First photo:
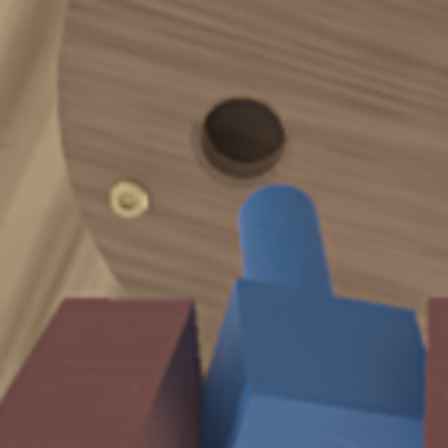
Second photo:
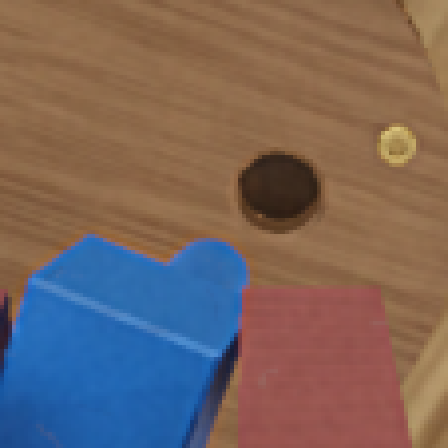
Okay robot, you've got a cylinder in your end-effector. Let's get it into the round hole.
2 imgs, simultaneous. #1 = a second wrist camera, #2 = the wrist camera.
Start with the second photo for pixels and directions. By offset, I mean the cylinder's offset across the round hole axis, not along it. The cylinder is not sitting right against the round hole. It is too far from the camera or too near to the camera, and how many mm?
Too far from the camera, by 2.2 mm.
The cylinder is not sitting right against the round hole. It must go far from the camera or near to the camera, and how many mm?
Near to the camera, by 2.2 mm.
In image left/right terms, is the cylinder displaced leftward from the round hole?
Yes
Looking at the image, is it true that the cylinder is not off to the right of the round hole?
Yes
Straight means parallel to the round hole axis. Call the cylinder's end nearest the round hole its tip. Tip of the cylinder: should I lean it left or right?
Left.
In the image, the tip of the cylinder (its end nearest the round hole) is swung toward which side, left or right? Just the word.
right
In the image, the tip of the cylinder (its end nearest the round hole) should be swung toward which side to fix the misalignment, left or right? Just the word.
left
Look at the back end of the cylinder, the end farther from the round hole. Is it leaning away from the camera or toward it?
Toward it
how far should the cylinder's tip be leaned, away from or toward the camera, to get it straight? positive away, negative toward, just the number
-6°
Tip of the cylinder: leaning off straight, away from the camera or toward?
Away
